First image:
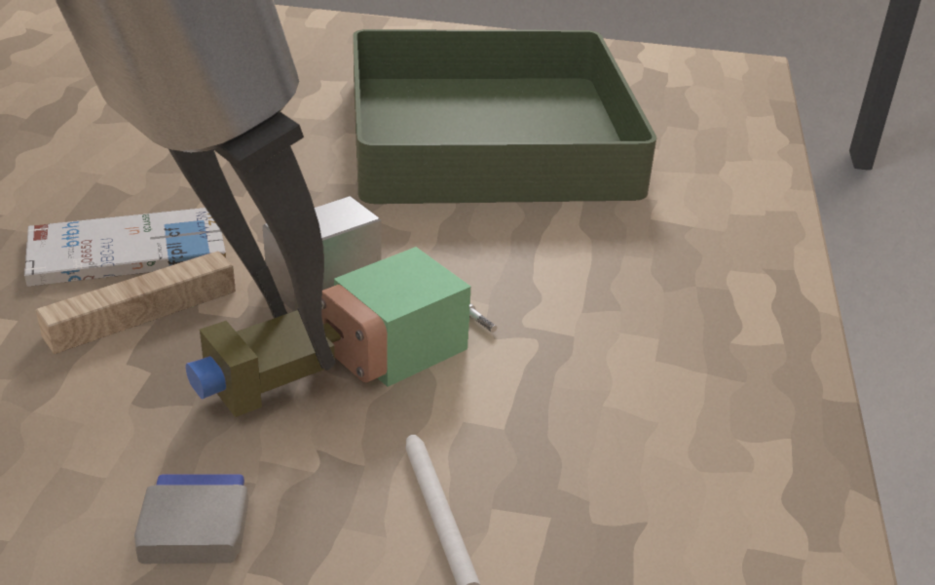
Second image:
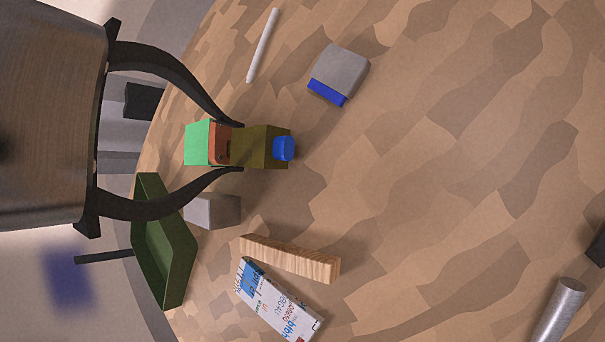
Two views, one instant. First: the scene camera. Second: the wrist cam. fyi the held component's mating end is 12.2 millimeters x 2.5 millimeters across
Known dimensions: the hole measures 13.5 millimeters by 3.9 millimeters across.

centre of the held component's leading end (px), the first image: [333, 331]
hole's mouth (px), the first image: [333, 329]
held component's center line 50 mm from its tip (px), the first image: [224, 370]
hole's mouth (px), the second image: [228, 149]
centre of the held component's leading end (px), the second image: [229, 147]
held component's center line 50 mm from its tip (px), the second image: [274, 148]
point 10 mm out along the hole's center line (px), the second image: [236, 148]
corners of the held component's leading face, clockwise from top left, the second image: [228, 140], [231, 140], [230, 154], [227, 154]
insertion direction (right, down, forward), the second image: [-0.83, 0.00, 0.56]
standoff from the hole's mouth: 1.0 mm
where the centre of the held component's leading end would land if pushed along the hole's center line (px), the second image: [228, 147]
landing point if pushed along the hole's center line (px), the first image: [335, 330]
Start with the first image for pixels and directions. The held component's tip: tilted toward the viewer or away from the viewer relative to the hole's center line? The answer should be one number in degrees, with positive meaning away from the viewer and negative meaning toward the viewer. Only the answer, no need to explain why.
-3.1
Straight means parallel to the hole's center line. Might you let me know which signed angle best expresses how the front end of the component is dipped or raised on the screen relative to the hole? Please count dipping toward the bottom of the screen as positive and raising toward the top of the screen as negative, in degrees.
+2.9°
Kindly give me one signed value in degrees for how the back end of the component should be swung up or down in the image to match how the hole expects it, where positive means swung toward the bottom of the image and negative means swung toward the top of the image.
+2.9°
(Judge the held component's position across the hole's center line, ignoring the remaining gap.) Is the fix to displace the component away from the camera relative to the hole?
Yes
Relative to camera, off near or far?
Near
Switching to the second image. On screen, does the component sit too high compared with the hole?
Yes
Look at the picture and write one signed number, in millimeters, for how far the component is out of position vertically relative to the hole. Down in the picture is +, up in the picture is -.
-1.6 mm
